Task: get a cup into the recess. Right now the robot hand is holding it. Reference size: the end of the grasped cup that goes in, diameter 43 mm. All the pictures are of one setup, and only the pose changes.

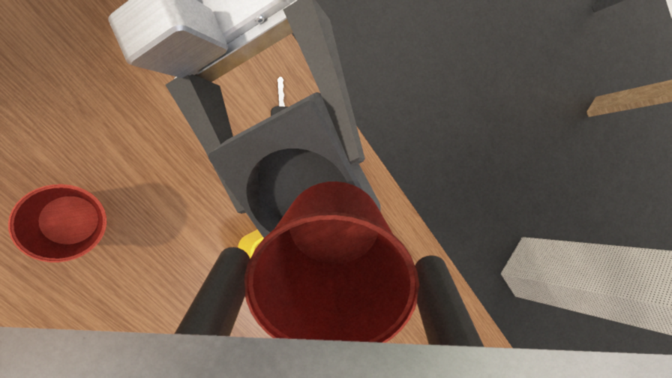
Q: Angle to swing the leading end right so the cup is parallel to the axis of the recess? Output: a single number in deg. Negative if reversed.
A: +4
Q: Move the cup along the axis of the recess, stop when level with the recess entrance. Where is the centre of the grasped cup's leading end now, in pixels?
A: (338, 205)

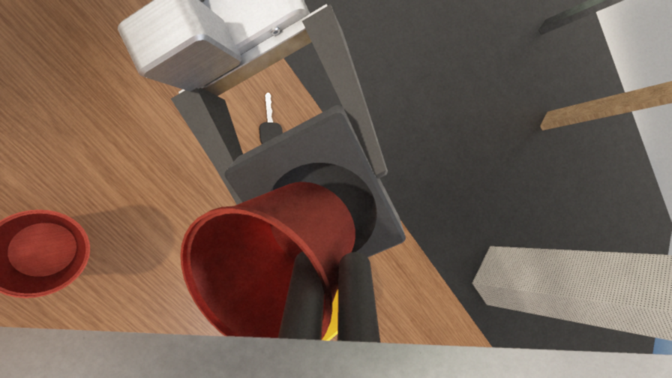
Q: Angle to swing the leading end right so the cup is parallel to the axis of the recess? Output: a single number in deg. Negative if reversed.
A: -20
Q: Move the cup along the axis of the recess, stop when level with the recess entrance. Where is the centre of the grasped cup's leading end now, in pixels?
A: (312, 214)

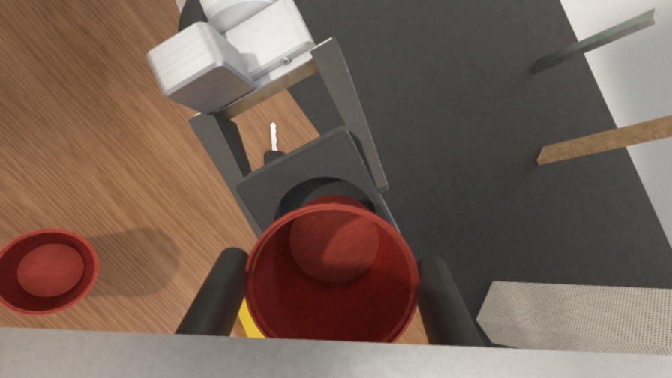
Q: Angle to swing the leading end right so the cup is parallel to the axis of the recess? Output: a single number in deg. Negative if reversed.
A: 0
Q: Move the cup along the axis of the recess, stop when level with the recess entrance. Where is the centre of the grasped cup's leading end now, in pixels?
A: (334, 225)

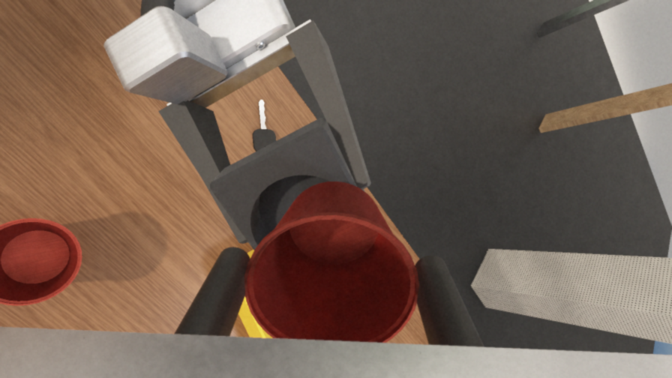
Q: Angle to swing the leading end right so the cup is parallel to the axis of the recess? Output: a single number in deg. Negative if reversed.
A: 0
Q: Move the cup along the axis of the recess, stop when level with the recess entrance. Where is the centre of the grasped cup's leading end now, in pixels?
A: (334, 214)

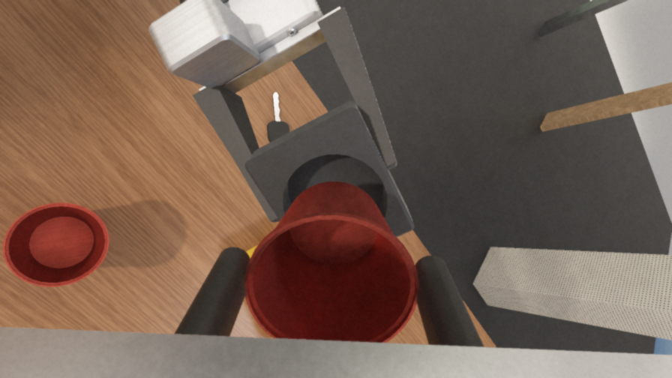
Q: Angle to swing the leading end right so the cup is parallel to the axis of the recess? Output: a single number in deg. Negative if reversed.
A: 0
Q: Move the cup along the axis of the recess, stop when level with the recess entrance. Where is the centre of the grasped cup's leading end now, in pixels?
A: (335, 204)
